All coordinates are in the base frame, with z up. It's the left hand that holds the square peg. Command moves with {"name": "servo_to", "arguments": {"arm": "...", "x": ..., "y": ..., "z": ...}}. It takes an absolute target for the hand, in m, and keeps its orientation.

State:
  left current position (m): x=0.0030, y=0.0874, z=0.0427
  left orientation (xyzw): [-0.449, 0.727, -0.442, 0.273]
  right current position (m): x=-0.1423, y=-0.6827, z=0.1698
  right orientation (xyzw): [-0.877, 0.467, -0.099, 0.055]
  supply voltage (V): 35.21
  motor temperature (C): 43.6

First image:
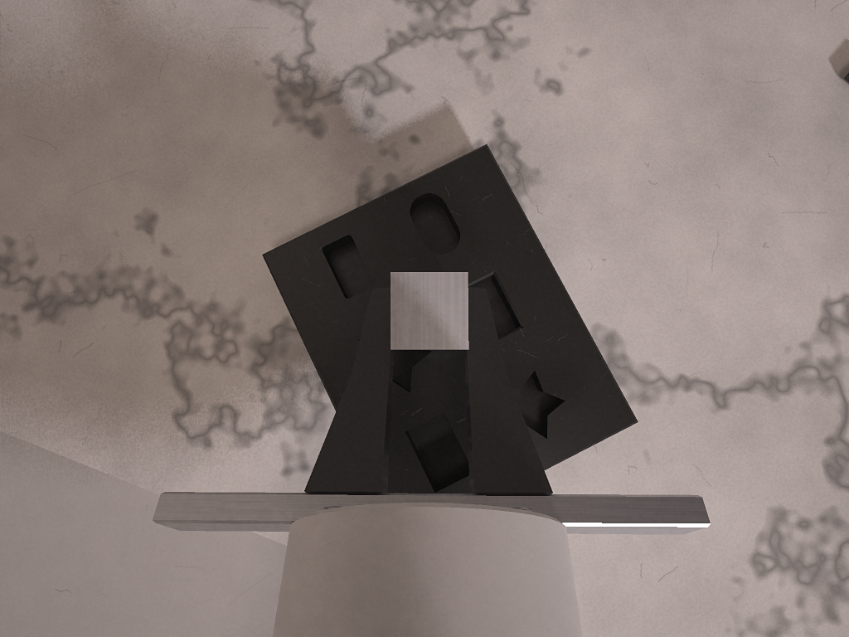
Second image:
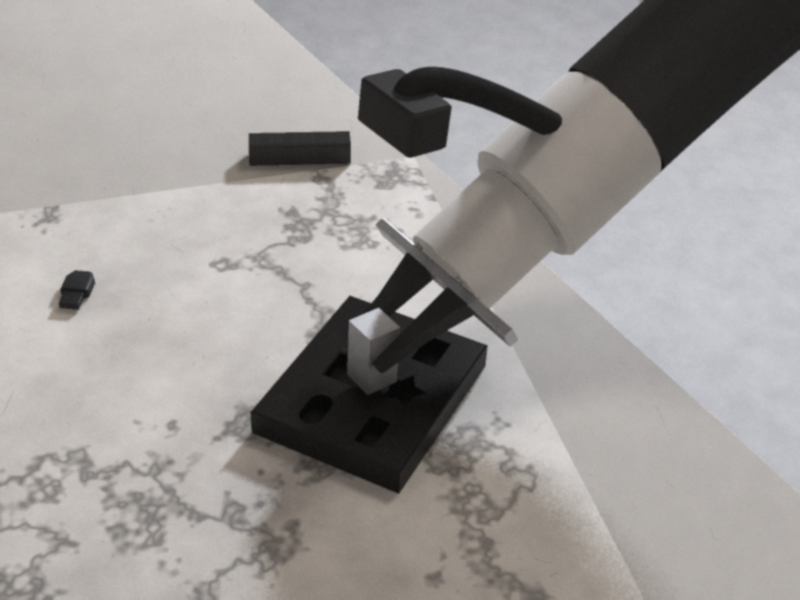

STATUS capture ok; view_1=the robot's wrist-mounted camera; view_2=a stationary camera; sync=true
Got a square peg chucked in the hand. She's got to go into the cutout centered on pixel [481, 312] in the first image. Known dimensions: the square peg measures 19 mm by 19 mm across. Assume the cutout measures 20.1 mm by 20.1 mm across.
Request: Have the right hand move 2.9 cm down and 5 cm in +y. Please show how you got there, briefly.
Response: Now at x=-0.1423, y=-0.6827, z=0.1698
Move by x=0.0000, y=0.0500, z=-0.0290
x: -0.1423 + 0.0000 = -0.1423
y: -0.6827 + 0.0500 = -0.6327
z: 0.1698 - 0.0290 = 0.1408
=> {"name": "servo_to", "arguments": {"arm": "right", "x": -0.1423, "y": -0.6327, "z": 0.1408}}
